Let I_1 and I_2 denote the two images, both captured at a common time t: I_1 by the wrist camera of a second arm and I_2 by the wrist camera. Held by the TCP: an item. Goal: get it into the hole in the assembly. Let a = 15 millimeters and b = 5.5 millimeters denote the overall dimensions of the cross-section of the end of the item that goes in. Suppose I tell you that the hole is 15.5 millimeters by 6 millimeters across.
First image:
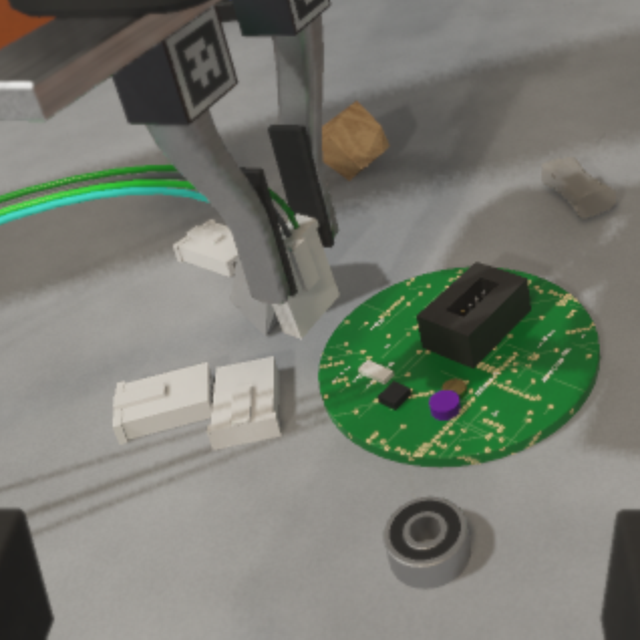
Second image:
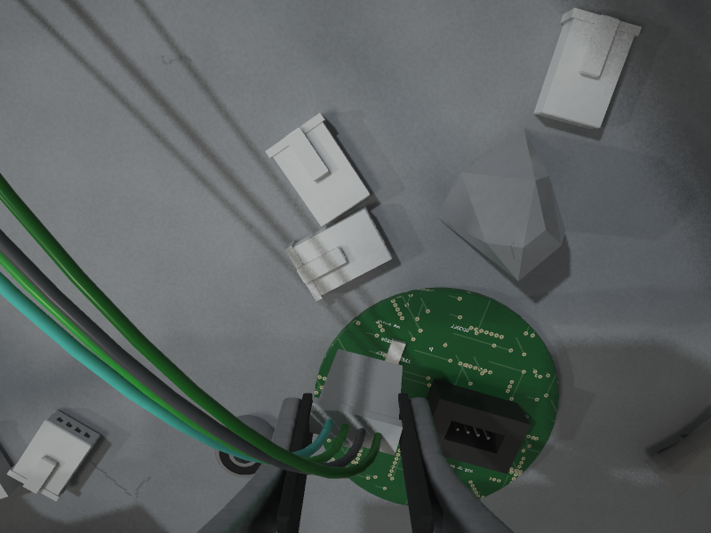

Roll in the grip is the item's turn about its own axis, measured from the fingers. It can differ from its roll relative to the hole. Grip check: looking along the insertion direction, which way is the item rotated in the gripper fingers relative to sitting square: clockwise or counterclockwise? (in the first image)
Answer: Clockwise

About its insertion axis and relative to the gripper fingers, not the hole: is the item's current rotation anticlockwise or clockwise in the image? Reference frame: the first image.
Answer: clockwise

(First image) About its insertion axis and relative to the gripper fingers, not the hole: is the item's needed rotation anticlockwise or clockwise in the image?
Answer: anticlockwise

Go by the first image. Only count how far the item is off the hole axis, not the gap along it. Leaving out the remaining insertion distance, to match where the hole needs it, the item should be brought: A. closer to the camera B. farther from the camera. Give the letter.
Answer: B

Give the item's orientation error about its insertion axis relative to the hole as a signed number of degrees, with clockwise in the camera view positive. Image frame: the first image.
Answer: -5°

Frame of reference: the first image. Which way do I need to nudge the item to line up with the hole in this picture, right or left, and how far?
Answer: Right, 39.2 mm

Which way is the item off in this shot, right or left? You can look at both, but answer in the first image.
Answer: It's off to the left.

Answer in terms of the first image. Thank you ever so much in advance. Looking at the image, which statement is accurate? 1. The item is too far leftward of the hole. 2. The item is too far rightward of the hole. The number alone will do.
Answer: 1

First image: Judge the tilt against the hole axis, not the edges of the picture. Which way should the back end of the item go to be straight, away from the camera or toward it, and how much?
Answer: Away from the camera, 6 degrees.

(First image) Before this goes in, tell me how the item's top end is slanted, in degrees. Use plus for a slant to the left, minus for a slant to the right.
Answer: +4°
